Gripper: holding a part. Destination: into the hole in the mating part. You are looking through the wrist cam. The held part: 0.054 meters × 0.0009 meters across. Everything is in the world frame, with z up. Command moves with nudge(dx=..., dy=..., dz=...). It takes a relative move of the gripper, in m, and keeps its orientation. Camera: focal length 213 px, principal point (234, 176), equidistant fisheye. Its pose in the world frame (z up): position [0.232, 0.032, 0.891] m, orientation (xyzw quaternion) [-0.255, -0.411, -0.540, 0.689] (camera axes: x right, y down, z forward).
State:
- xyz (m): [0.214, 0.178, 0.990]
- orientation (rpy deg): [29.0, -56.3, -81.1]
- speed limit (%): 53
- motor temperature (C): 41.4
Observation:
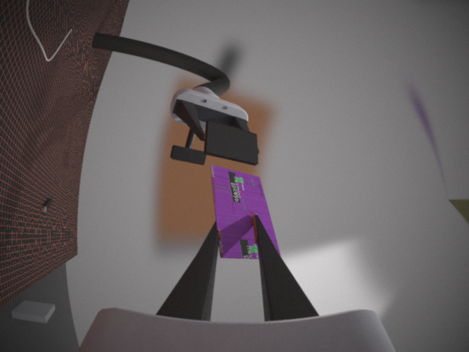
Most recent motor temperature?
41.4 C

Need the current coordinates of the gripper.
[0.214, 0.178, 0.990]
